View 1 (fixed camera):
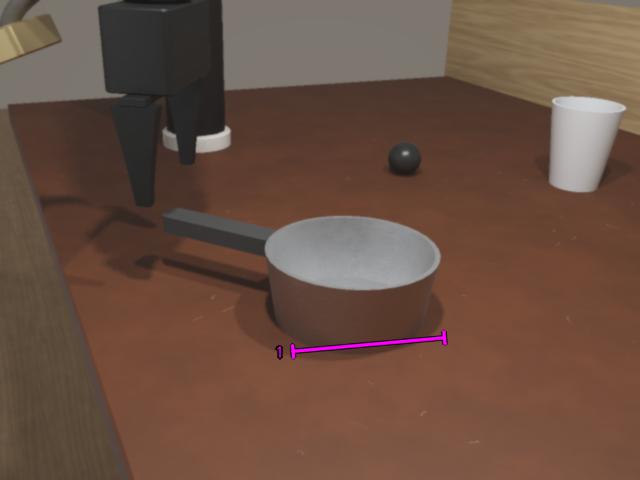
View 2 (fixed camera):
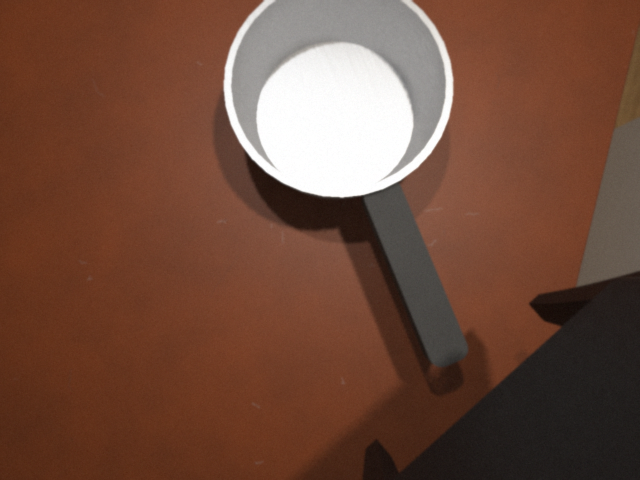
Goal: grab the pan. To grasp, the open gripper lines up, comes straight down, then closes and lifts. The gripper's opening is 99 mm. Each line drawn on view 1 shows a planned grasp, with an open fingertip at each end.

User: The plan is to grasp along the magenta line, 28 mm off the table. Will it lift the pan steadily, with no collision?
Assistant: No
